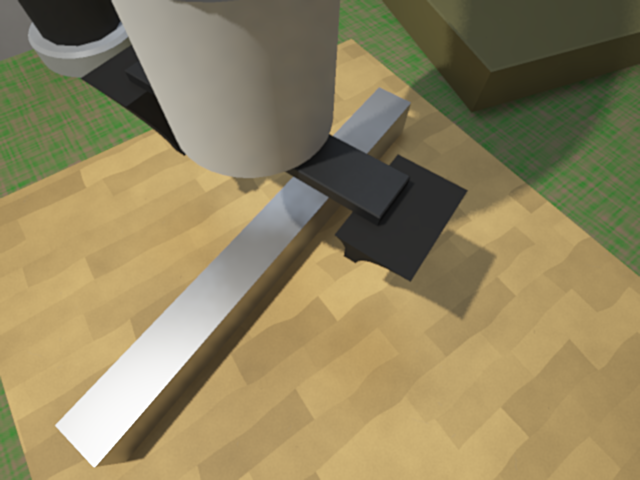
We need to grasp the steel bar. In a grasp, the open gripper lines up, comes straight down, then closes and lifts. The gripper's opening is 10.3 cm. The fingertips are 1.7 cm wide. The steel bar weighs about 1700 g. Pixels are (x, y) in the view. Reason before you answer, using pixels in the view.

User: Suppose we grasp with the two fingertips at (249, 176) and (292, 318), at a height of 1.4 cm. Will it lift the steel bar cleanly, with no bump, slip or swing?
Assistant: Way in: clear.
The fingers overlap it by 1.5 cm from their tips.
They meet a corner or a slope.
That's too steep for friction to hold.
Answer: No
